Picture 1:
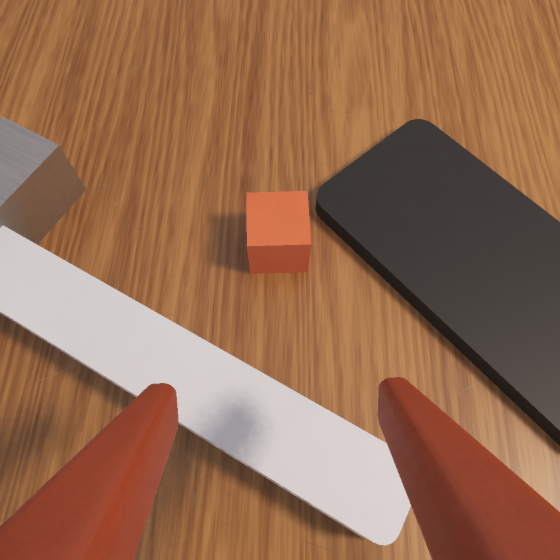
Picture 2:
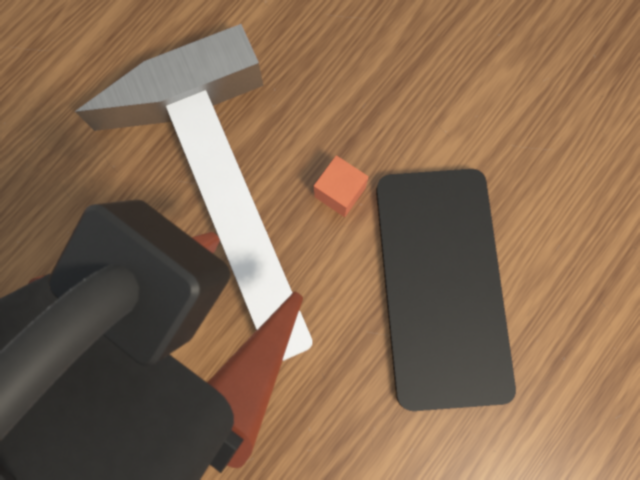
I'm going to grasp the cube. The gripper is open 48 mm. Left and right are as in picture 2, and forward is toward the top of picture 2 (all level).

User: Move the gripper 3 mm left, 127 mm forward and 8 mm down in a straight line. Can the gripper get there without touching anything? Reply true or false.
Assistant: true
